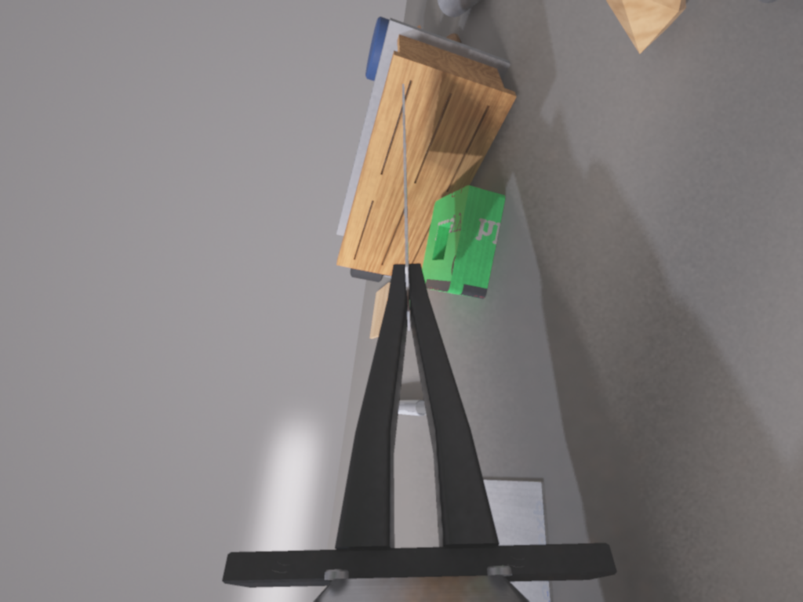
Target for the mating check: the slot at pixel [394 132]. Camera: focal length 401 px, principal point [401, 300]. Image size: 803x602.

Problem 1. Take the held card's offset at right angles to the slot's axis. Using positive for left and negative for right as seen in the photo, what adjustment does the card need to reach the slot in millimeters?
+4.8 mm

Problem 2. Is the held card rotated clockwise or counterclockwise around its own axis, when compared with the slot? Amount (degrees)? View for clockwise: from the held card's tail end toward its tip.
20° counterclockwise

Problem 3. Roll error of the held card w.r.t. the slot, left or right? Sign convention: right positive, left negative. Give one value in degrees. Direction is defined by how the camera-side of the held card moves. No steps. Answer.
-20

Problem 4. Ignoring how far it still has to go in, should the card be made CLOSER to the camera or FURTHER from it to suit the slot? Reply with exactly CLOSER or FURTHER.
FURTHER

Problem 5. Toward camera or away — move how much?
11.9 mm away from the camera.

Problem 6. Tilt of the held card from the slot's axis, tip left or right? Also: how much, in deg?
1° right

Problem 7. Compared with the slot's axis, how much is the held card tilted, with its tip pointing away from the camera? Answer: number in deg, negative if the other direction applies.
-12

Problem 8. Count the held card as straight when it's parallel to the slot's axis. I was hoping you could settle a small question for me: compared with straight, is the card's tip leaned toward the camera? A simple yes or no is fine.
Yes
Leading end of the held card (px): [404, 137]
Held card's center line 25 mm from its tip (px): [405, 178]
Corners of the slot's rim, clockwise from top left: [409, 81], [412, 82], [382, 173], [380, 173]
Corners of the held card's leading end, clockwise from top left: [402, 86], [404, 86], [406, 176], [405, 176]
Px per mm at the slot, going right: 1.9
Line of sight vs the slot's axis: 29°
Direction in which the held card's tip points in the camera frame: [-0.01, -0.90, 0.43]
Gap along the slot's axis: 26.4 mm
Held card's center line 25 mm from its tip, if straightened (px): [406, 168]
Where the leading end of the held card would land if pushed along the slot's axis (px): [403, 109]
